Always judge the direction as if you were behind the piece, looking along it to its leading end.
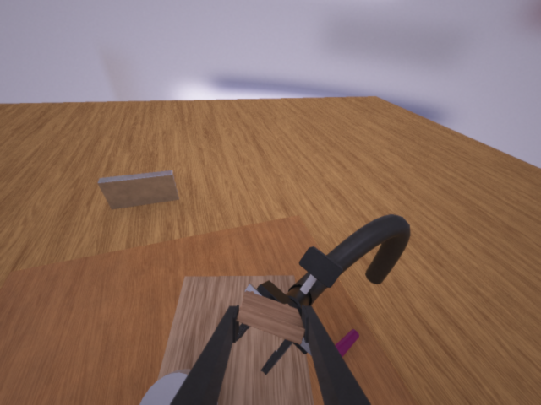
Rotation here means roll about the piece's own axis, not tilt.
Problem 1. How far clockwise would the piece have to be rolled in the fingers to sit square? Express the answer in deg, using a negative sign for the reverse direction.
-20
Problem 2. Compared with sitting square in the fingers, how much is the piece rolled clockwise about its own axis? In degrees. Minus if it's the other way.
+20
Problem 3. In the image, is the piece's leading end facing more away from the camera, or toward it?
away
